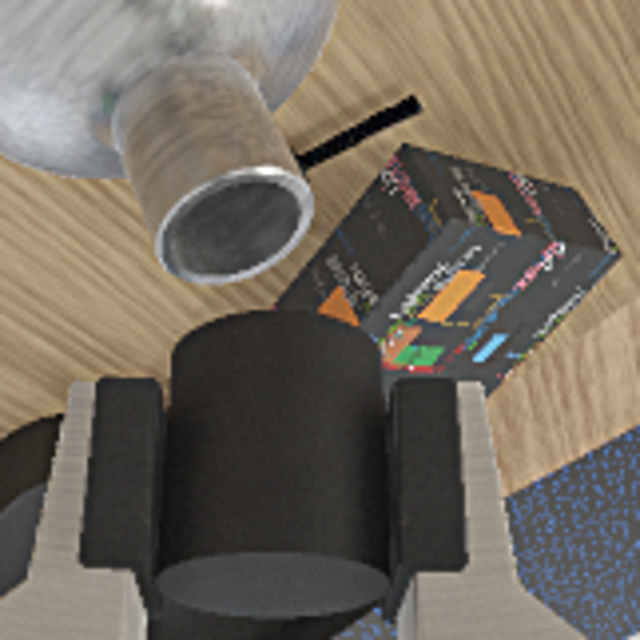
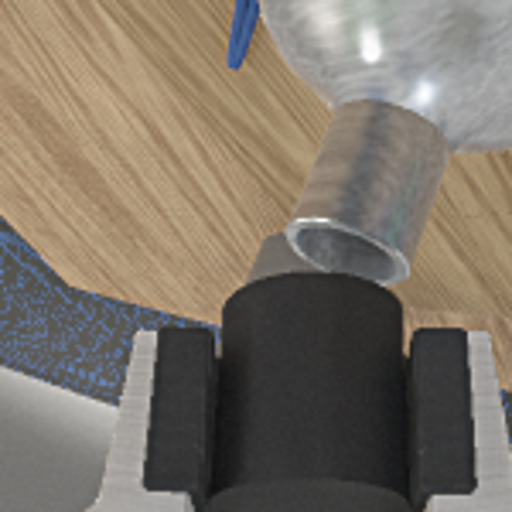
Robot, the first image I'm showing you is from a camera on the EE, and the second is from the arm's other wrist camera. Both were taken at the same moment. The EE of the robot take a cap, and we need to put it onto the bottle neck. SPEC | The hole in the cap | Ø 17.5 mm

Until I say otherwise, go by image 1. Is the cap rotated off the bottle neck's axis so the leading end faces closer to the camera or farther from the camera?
closer
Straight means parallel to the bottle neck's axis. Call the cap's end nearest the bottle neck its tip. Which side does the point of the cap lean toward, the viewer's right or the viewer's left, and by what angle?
The viewer's right, 21°
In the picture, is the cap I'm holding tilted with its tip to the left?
No
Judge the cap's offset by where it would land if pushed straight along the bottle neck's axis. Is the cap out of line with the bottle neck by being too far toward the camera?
No
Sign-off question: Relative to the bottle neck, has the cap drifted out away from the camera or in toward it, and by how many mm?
Out away from the camera, 7.2 mm
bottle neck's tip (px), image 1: [237, 230]
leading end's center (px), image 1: [277, 360]
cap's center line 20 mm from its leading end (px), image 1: [273, 548]
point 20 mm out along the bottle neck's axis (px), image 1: [306, 385]
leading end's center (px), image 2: [312, 314]
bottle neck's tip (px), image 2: [346, 255]
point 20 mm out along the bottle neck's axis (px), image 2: [289, 395]
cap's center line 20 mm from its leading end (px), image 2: [309, 475]
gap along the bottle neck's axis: 11.7 mm
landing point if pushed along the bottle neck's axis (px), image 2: [346, 230]
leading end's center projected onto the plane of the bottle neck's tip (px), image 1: [240, 275]
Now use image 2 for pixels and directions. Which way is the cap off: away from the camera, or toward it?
toward
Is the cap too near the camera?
Yes
